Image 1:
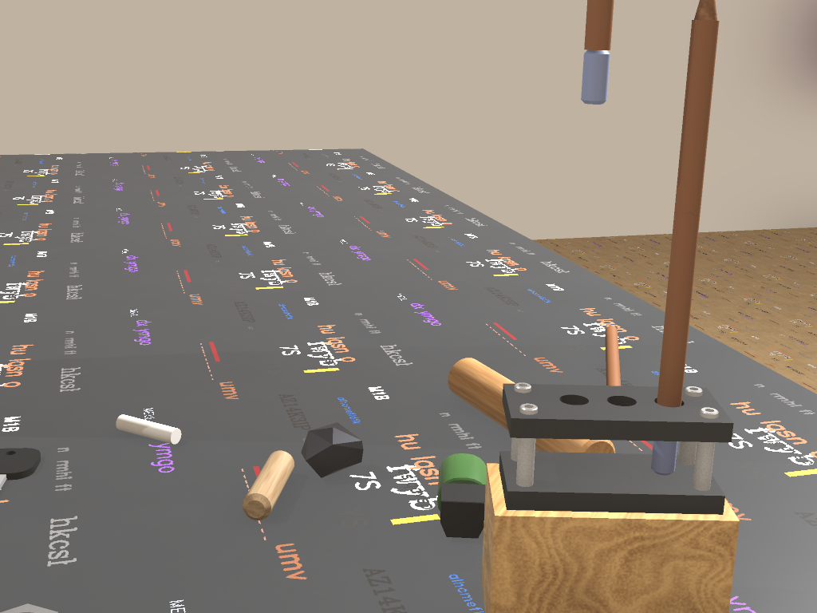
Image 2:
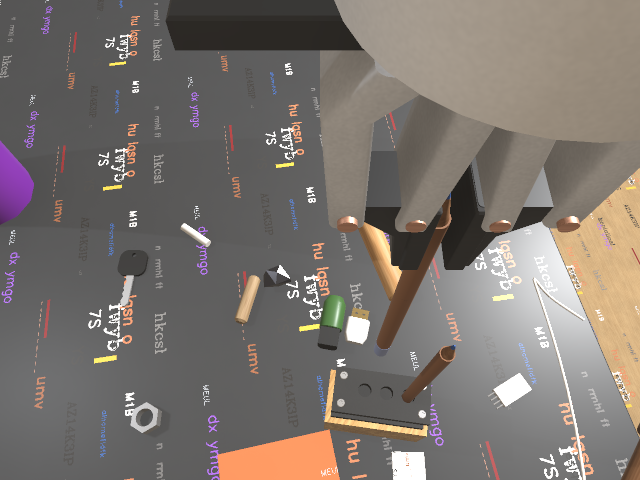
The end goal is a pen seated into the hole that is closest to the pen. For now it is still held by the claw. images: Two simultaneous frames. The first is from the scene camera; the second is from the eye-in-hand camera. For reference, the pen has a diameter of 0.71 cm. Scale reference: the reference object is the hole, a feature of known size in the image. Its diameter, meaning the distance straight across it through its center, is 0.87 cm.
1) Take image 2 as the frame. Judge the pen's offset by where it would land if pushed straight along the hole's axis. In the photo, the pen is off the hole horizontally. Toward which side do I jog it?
The left side

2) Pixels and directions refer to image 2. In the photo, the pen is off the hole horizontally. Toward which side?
The right side

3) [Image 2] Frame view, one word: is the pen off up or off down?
up

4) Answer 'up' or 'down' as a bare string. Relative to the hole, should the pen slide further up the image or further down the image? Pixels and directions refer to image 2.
down

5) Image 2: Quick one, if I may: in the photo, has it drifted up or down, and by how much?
Up, 3.9 mm
